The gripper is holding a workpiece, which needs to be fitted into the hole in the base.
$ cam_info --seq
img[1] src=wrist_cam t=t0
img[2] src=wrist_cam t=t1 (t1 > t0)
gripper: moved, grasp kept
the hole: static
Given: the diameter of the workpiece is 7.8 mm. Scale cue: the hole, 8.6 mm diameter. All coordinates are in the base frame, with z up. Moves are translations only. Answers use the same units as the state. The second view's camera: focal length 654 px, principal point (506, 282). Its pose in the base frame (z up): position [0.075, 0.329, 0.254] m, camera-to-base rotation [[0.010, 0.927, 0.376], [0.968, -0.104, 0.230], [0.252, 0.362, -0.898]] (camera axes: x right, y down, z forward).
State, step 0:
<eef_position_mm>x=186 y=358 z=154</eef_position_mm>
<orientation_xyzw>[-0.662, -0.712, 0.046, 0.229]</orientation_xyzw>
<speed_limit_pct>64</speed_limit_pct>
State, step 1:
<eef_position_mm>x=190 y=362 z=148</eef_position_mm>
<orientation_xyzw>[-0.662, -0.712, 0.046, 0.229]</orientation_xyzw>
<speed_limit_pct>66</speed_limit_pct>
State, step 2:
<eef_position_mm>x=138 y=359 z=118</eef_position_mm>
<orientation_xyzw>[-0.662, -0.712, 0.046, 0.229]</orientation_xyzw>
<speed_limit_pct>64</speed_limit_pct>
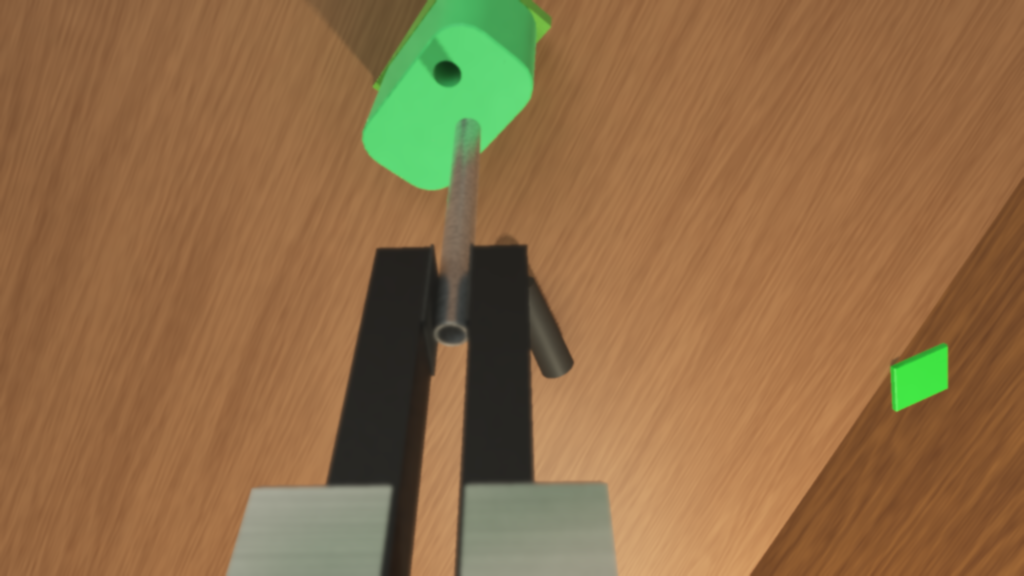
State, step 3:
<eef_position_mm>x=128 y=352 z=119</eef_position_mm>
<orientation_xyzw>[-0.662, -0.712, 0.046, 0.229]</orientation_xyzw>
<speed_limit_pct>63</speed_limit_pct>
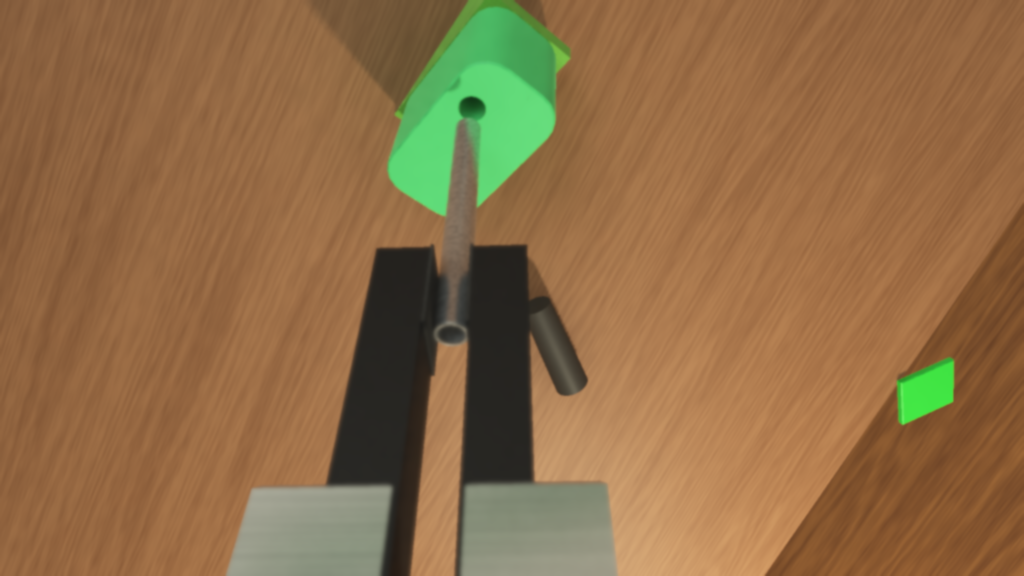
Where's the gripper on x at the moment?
128 mm
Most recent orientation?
[-0.662, -0.712, 0.046, 0.229]
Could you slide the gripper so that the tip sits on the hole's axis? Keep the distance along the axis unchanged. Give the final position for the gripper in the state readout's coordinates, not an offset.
x=127 y=352 z=119
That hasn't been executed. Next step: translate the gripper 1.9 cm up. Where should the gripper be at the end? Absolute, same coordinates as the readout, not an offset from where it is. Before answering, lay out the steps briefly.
Now at x=128 y=352 z=119
Move by x=0 y=0 z=19
x: 128 + 0 = 128
y: 352 + 0 = 352
z: 119 + 19 = 138
Final answer: x=128 y=352 z=138
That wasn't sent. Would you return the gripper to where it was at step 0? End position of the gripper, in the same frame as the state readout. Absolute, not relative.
x=186 y=358 z=154
